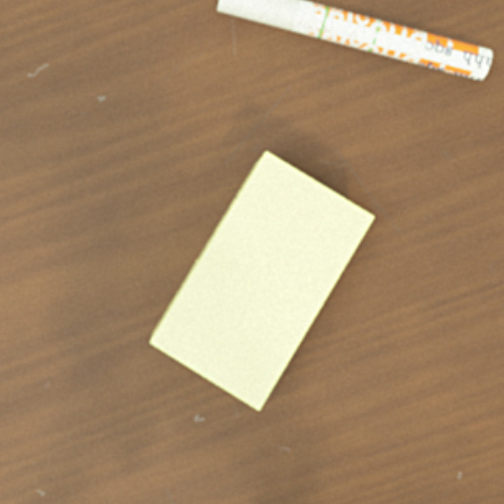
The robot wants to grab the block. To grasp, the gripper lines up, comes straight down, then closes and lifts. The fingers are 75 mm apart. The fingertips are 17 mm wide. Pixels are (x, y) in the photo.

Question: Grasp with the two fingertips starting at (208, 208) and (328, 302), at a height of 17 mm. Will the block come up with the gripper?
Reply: Yes.
